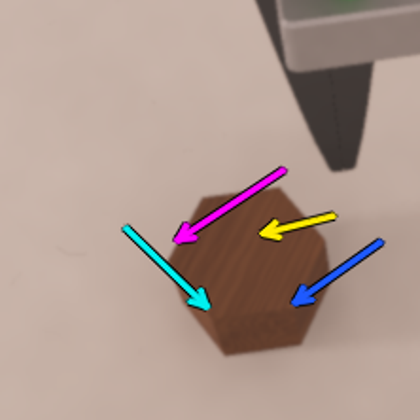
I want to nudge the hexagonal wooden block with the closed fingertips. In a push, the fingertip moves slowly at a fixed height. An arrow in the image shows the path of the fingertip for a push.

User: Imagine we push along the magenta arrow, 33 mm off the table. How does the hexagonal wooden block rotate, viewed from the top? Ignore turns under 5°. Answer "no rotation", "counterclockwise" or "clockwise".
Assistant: counterclockwise
